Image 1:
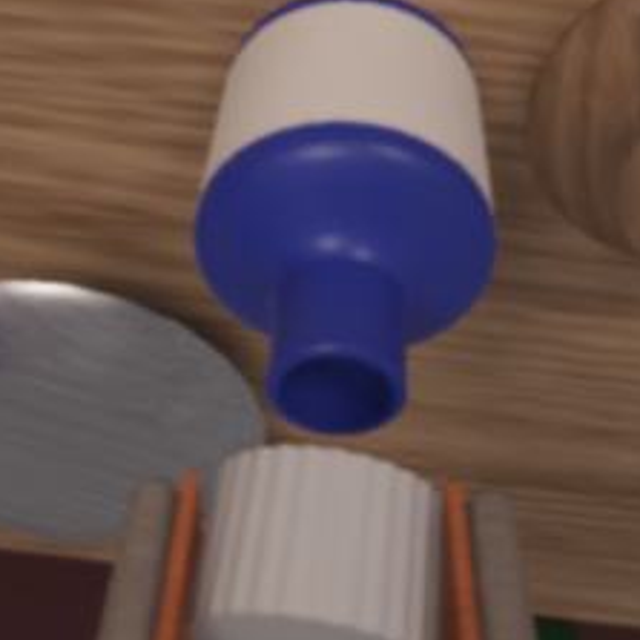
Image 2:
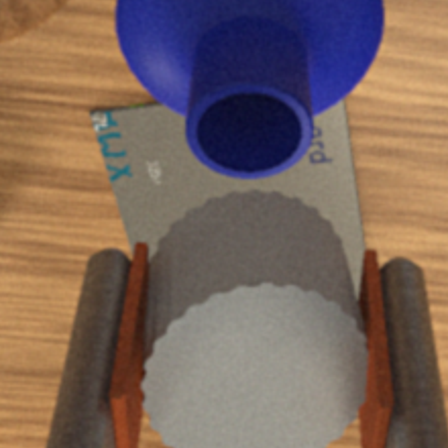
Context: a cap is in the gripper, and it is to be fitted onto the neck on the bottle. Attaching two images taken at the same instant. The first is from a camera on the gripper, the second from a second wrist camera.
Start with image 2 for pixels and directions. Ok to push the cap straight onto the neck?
No. Swing the cap's rear end 4.8 degrees left and 10.3 degrees away from the camera, pivoting on its leading end. Shift the cap 0.66 cm toward the camera. Then guide it straight on.
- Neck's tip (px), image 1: (336, 394)
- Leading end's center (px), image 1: (330, 496)
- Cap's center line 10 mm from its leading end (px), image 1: (316, 604)
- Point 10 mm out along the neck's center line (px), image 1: (332, 471)
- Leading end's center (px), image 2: (247, 276)
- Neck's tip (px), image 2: (249, 133)
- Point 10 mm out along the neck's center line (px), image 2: (249, 192)
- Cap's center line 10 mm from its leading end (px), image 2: (254, 346)
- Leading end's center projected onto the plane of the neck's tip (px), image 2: (248, 168)
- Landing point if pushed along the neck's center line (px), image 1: (337, 361)
